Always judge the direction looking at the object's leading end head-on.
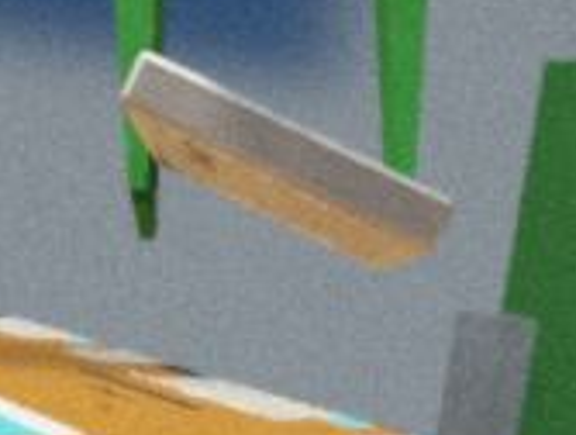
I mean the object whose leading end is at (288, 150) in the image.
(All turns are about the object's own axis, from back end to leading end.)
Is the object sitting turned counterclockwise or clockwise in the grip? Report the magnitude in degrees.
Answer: Clockwise, 26 degrees
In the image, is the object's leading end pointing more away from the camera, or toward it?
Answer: Toward
